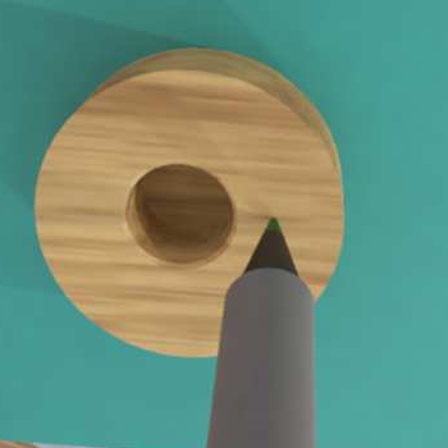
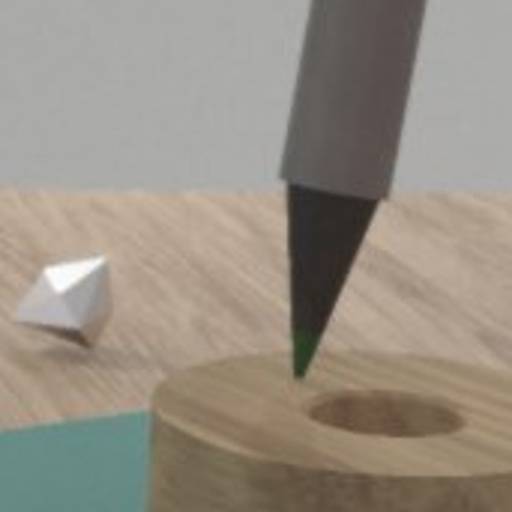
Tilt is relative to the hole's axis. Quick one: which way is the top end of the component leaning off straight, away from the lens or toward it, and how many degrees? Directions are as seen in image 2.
Away from the lens, 8°
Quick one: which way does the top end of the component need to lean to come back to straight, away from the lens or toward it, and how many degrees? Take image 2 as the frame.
Toward the lens, 8°
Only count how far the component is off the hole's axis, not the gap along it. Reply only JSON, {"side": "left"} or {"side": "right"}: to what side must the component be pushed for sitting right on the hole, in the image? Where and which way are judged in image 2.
{"side": "right"}
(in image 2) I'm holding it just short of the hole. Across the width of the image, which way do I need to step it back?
To the right.
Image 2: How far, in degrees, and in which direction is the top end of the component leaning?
7° to the right
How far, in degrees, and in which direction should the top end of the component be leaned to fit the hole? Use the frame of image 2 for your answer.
7° to the left
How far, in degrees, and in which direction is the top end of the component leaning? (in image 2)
7° to the right
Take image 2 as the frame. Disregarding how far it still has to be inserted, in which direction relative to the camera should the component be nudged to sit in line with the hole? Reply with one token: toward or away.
toward
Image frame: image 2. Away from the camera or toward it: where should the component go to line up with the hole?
Toward it
